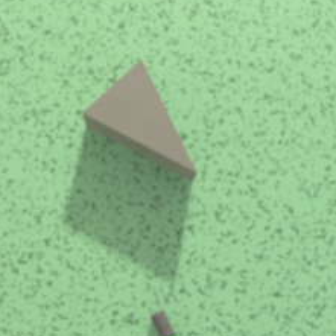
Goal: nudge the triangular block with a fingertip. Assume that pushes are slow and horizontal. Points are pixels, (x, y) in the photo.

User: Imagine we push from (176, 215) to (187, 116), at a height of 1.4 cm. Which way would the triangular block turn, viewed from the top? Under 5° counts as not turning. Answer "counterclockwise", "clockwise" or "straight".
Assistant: counterclockwise
